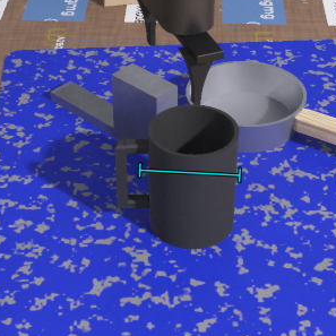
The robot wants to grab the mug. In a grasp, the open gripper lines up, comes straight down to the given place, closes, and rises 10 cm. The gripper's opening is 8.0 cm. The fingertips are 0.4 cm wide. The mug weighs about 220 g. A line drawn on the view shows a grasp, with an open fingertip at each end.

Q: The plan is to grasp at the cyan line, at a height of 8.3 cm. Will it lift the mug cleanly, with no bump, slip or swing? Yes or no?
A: No
